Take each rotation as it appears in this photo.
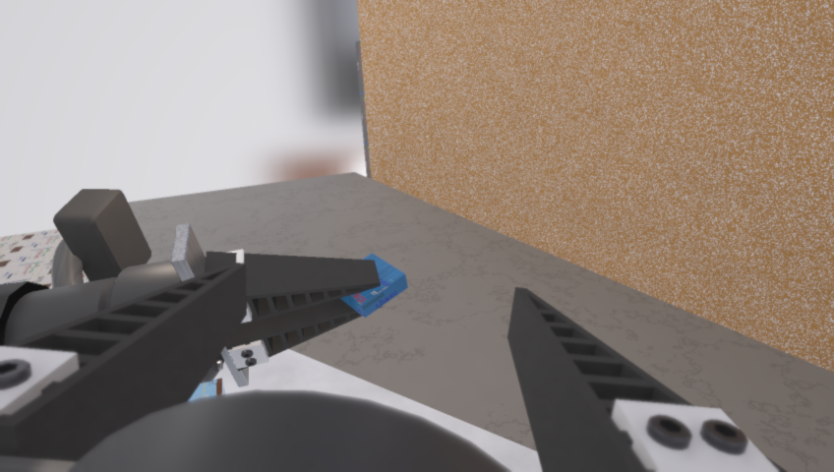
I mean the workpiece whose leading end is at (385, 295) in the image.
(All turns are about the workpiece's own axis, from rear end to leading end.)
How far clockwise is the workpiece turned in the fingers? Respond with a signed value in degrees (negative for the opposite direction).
0

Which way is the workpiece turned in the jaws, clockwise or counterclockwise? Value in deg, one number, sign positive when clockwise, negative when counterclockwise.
0
